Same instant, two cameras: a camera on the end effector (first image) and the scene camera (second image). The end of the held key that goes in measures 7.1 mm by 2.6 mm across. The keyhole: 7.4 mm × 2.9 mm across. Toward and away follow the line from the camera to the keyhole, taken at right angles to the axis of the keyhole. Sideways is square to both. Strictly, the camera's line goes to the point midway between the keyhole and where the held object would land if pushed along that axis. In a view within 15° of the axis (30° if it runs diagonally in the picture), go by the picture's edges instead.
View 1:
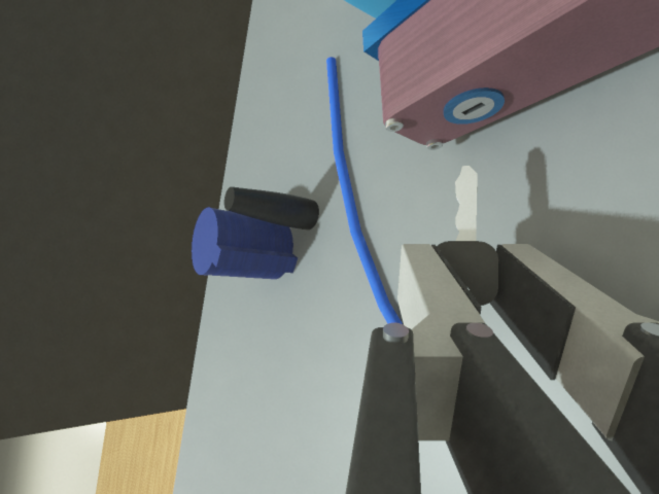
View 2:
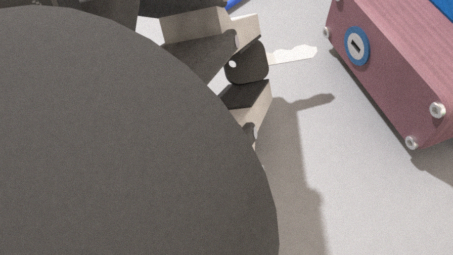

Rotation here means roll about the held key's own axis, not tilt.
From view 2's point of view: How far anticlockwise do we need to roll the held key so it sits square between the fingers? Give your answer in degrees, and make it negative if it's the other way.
-22.1
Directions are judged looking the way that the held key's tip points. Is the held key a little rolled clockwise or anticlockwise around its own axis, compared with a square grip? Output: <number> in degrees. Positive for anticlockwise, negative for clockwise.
+22.1
